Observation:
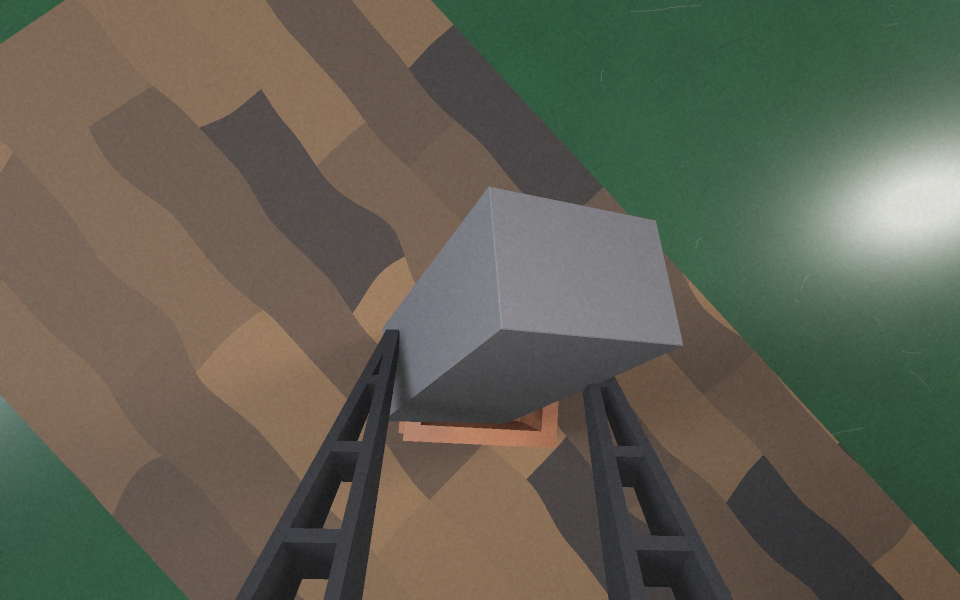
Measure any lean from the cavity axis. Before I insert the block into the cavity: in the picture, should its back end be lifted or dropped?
Dropped

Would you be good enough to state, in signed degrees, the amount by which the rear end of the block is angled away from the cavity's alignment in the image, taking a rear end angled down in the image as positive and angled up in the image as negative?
-16°

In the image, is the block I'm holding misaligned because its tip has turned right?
No

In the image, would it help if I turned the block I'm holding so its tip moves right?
Yes

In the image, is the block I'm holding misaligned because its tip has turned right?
No

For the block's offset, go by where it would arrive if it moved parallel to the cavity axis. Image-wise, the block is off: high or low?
High

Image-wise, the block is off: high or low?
High

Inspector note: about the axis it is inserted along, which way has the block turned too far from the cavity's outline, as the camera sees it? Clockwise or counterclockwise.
counterclockwise

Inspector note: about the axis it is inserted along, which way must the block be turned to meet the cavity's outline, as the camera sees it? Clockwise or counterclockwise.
clockwise

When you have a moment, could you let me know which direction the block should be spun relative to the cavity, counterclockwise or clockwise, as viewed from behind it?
Clockwise

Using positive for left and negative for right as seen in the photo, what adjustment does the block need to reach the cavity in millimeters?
-15.6 mm
